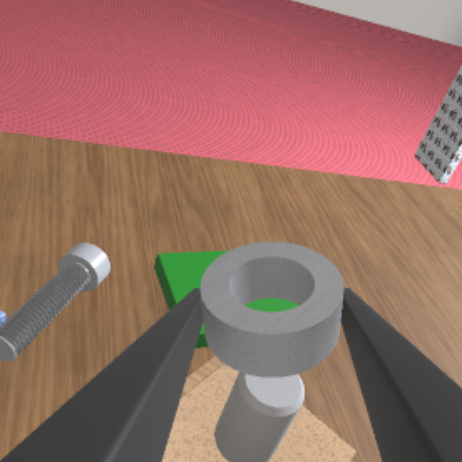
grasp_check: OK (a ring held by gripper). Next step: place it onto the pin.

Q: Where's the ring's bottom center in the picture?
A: [271, 324]
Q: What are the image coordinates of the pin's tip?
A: [273, 381]
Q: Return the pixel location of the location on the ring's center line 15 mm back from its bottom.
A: [271, 288]
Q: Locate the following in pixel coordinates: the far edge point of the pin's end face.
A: [282, 361]
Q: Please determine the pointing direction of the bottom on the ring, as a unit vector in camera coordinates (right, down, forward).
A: [0.00, 0.84, 0.55]
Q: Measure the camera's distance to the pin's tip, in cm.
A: 17.9 cm
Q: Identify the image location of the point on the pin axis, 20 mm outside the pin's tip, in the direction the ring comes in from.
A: [292, 342]
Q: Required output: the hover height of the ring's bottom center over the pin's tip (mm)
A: 22.2 mm
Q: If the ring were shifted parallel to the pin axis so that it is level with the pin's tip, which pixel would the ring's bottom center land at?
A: [252, 368]
